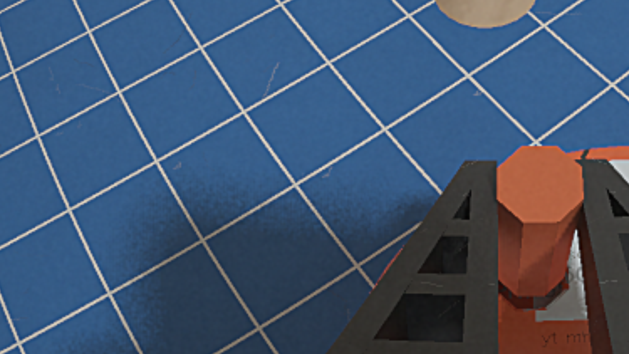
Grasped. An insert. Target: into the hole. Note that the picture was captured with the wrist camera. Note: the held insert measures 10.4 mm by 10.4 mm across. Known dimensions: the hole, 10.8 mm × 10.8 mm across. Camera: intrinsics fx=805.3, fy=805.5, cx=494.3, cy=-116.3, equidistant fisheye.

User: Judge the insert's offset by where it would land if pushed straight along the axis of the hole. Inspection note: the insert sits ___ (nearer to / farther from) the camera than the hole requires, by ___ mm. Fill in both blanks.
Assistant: Farther from, 1.6 mm
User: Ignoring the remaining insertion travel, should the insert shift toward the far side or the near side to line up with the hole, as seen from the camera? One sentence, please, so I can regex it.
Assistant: It should shift toward the near side.
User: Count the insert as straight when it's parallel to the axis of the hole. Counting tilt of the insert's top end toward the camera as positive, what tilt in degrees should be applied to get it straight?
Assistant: -4°
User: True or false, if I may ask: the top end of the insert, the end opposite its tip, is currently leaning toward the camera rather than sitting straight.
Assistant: True
